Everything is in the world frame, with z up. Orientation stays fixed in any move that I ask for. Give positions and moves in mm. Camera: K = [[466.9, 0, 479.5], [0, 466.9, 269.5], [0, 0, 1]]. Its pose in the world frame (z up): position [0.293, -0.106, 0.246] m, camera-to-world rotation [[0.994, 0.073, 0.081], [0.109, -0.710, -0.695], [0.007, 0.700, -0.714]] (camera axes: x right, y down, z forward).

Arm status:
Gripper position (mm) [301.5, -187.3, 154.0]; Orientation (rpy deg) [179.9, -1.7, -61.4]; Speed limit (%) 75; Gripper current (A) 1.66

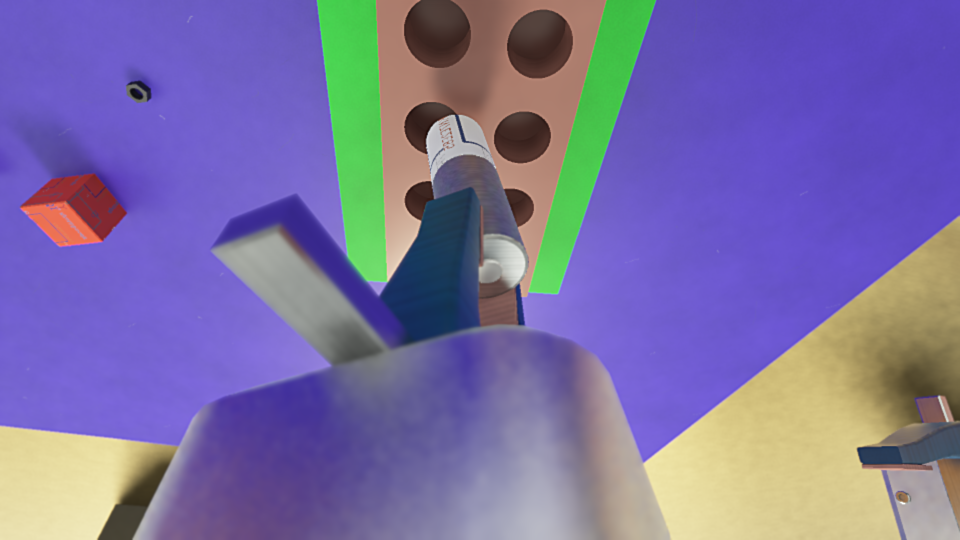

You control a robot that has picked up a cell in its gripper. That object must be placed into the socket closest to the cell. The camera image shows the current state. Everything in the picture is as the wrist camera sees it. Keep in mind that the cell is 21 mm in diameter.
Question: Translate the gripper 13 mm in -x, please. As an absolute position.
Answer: [288.5, -187.3, 154.0]

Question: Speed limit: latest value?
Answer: 75%

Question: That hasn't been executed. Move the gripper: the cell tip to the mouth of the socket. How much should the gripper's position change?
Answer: [-8.6, -1.5, -10.7]
